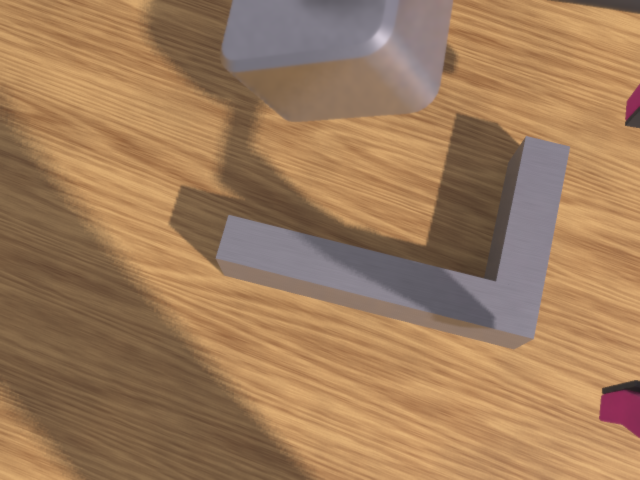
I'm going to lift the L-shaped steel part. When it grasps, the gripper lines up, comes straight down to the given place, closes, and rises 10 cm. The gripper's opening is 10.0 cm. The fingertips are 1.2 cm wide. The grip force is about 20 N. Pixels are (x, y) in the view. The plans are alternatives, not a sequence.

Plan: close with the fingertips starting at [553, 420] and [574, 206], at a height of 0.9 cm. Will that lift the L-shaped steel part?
No

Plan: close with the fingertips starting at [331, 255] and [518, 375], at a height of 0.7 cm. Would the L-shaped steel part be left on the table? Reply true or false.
true

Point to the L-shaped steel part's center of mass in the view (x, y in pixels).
[425, 263]
